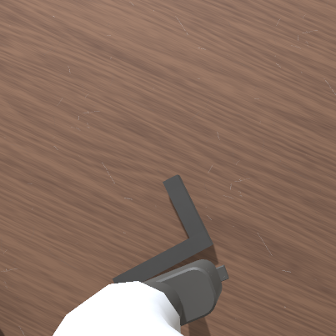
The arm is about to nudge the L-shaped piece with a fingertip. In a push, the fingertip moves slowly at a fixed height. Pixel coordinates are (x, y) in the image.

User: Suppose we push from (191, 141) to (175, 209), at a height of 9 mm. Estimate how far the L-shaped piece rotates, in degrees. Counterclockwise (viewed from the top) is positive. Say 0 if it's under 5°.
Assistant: 15
